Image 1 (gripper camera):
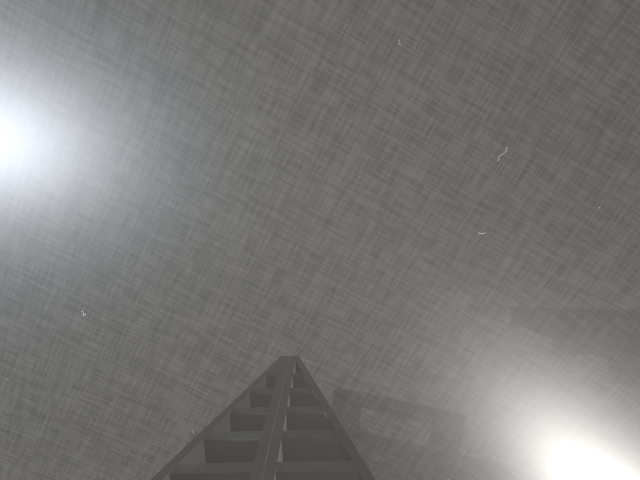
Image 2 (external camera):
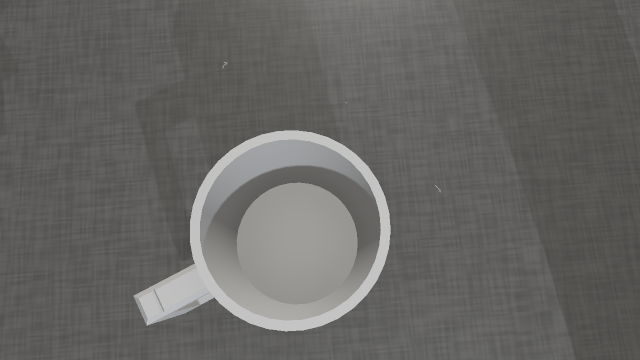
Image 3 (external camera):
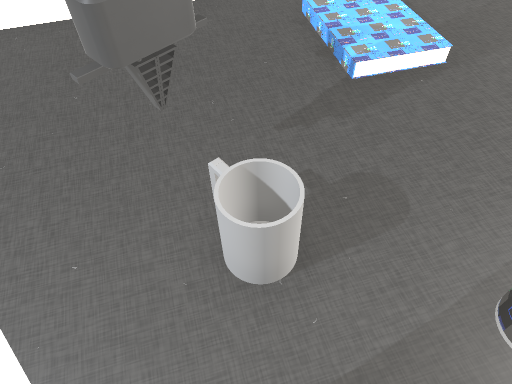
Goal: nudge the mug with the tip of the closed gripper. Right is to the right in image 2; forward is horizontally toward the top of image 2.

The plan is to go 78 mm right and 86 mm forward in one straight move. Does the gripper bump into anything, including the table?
No.
